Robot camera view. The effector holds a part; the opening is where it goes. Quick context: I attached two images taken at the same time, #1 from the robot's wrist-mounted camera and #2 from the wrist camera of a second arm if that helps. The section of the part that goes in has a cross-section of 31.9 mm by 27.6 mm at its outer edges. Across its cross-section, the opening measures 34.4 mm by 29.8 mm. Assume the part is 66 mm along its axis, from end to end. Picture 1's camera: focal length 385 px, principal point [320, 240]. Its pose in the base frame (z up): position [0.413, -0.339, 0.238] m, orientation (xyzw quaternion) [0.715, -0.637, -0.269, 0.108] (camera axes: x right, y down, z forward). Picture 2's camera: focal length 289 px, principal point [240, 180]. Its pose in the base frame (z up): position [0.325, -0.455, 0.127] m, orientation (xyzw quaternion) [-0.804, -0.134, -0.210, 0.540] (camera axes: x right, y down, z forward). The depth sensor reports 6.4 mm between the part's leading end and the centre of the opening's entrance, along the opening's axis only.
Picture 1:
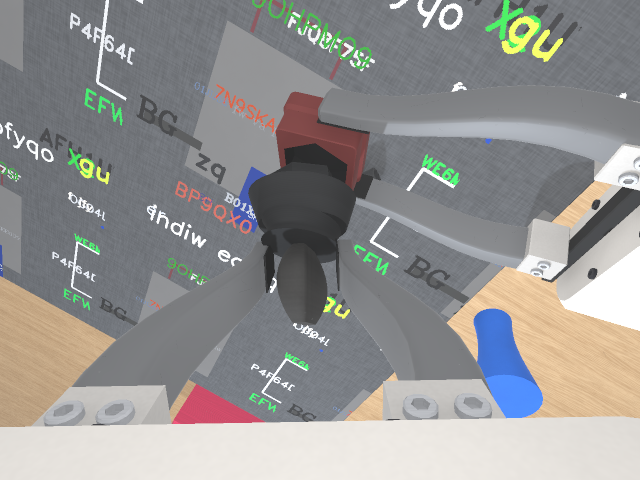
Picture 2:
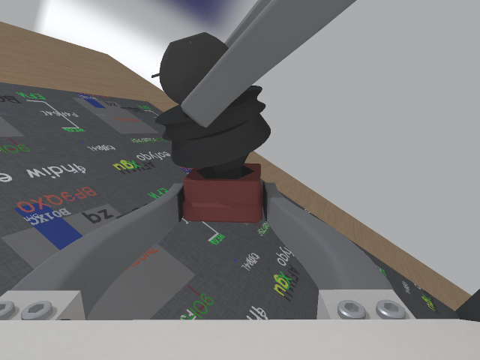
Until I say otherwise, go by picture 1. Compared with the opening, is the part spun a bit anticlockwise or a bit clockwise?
anticlockwise

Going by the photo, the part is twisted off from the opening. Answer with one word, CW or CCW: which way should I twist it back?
CW

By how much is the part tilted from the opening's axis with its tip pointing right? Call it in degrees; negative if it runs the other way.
-21

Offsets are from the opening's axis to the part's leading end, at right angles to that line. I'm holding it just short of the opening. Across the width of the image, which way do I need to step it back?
To the right.

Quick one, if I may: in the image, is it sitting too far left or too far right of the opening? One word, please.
left

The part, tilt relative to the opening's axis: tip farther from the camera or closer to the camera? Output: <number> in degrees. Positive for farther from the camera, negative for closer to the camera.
-7

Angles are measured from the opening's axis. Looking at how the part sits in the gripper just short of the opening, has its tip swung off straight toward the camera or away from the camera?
Its tip has swung 7° toward the camera.
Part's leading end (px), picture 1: [303, 177]
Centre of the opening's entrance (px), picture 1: [315, 168]
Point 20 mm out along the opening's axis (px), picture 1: [301, 202]
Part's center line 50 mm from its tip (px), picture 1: [304, 284]
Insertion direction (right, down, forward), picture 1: [0.30, -0.84, 0.45]
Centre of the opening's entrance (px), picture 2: [225, 171]
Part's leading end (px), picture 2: [226, 158]
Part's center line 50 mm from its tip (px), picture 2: [199, 73]
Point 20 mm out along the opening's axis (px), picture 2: [224, 136]
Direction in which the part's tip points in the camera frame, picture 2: [0.23, 0.78, 0.58]
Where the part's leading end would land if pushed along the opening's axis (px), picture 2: [226, 169]
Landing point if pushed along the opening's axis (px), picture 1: [307, 166]
